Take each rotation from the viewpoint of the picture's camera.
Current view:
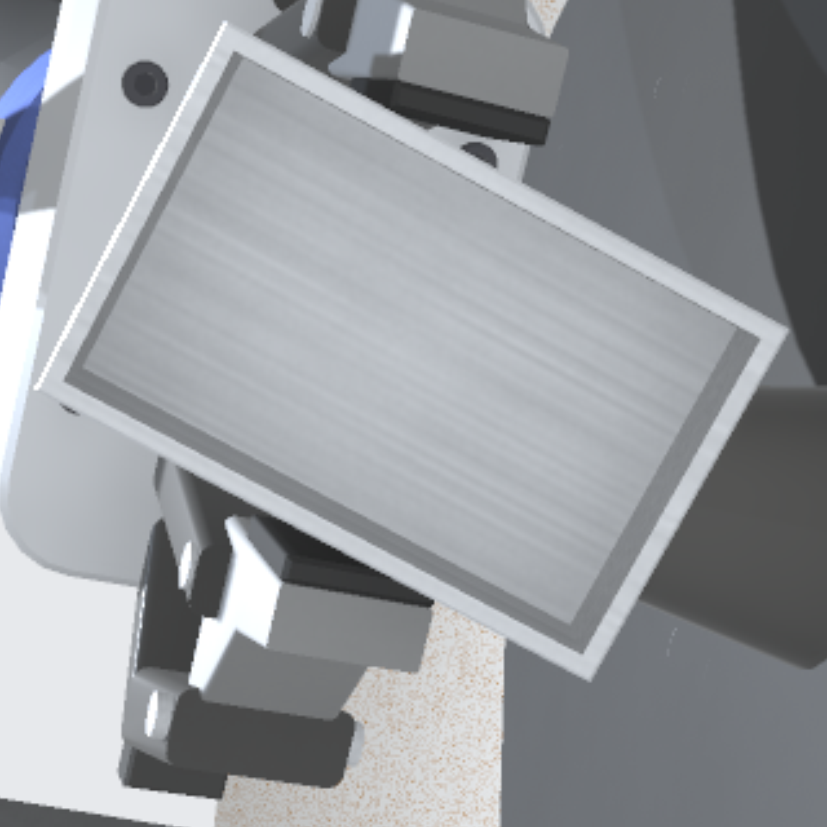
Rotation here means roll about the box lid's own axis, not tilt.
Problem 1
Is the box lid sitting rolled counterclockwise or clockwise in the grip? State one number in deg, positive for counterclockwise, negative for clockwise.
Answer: -15.1

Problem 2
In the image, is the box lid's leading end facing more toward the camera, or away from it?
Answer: toward

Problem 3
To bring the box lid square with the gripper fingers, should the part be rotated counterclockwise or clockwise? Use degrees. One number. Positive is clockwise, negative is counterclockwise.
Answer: -15.1
